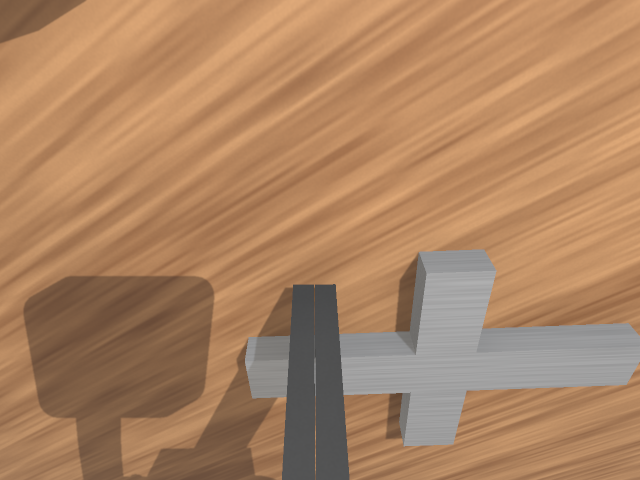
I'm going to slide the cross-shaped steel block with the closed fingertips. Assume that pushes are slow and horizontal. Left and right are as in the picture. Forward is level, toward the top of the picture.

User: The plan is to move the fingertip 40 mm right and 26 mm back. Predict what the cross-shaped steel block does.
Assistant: It slides along with almost no turn.

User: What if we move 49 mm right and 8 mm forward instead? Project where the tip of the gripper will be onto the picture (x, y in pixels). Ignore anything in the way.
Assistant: (468, 284)

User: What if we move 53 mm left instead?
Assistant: (150, 305)

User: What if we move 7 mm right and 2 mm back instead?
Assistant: (336, 307)
